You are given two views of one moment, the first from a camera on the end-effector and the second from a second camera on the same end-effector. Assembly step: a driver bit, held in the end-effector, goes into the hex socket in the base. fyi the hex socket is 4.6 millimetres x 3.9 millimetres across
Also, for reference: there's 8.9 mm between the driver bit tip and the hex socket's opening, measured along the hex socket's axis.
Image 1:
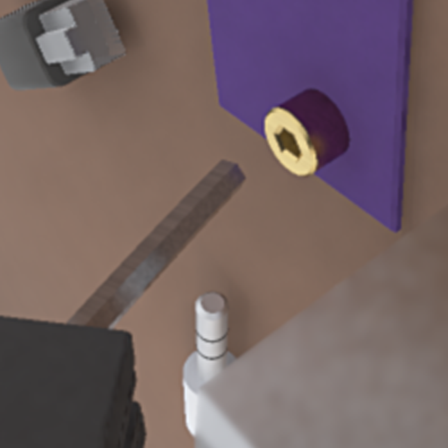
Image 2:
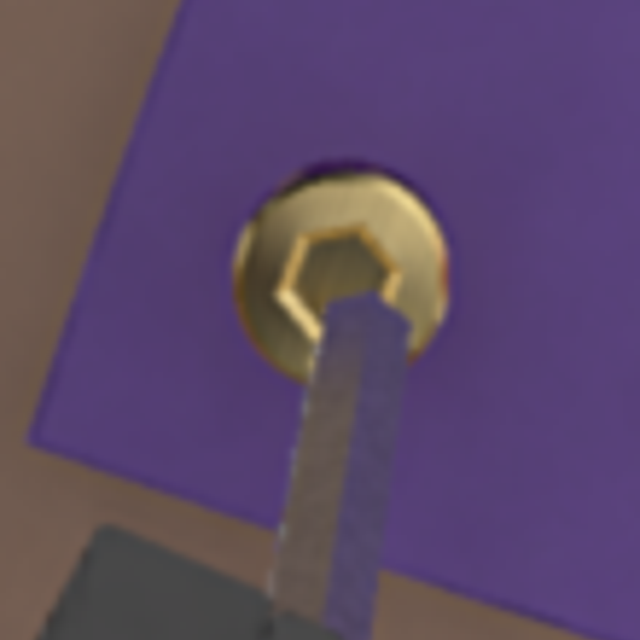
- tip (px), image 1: (232, 172)
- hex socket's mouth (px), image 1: (287, 144)
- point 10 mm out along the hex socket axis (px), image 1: (225, 183)
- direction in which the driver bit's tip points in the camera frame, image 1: [0.44, -0.68, 0.59]
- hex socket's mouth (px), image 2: (340, 283)
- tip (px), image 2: (364, 333)
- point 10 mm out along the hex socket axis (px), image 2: (335, 318)
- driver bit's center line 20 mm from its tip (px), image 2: (323, 583)
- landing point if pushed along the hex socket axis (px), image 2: (366, 301)
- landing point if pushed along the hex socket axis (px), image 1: (289, 137)

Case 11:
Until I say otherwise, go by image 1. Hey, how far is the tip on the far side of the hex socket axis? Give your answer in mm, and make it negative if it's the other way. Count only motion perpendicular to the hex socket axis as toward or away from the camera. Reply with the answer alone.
-1.2

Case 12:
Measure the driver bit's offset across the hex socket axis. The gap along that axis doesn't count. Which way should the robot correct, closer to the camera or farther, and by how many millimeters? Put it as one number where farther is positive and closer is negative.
+1.2 mm

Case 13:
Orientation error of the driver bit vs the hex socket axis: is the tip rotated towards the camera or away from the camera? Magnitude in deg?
away, 13.3°

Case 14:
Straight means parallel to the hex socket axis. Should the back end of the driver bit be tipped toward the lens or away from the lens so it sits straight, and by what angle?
Away from the lens, 13.3°

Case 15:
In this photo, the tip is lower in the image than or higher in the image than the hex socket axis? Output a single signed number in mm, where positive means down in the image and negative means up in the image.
-0.6

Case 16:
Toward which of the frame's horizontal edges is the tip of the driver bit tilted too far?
Toward the top edge

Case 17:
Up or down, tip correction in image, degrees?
Down 11.3°

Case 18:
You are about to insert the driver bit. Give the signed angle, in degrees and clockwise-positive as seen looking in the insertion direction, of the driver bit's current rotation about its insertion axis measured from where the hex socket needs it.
-5.9°

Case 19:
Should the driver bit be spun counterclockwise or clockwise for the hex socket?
Clockwise
